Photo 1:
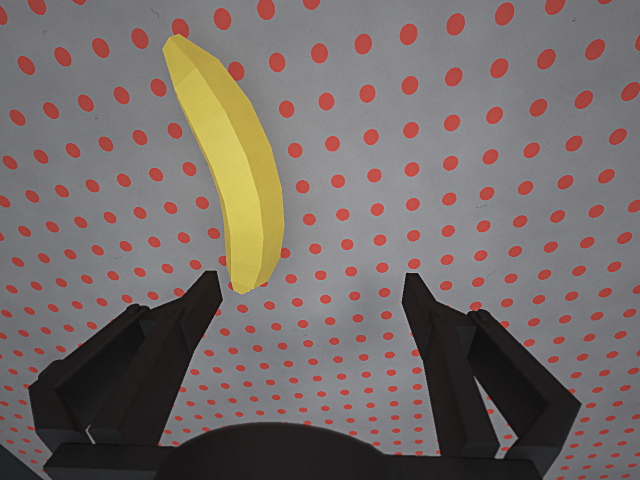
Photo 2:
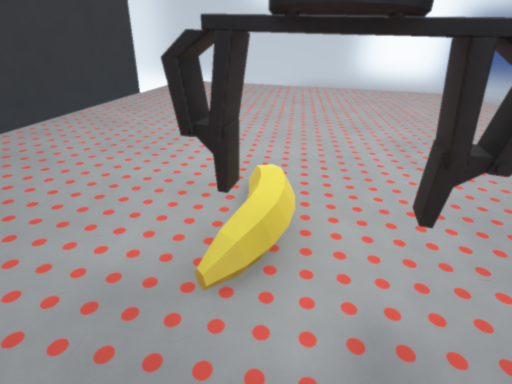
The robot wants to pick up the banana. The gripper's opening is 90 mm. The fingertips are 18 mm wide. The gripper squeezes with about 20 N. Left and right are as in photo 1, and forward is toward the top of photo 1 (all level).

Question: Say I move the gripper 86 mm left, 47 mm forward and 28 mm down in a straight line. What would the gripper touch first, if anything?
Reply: The banana
